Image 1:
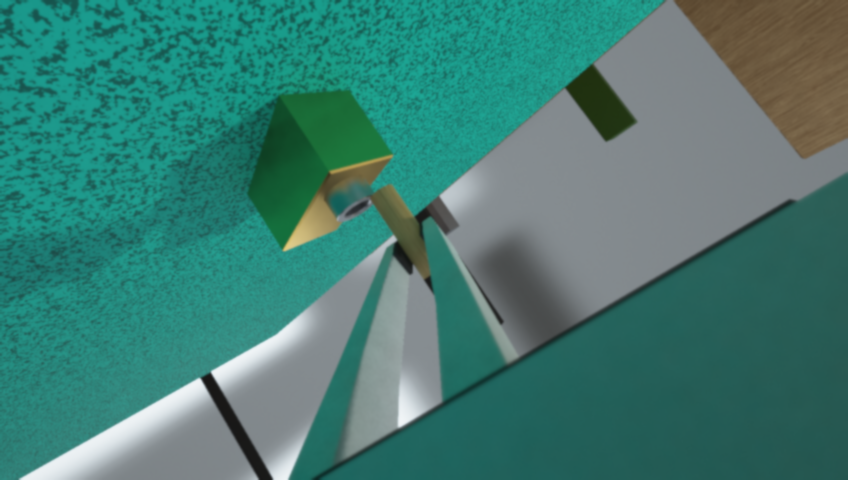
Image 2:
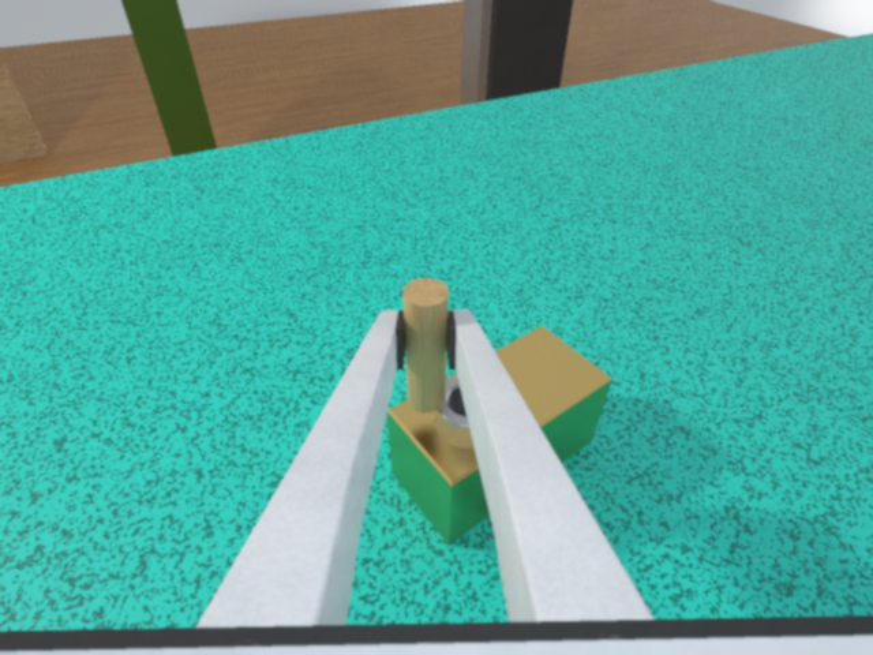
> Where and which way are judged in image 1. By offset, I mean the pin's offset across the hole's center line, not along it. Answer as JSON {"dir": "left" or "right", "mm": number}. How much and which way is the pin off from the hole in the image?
{"dir": "right", "mm": 14}
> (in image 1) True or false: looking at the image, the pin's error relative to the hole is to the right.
True
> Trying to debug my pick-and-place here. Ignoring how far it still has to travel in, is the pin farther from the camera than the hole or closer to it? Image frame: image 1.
Closer
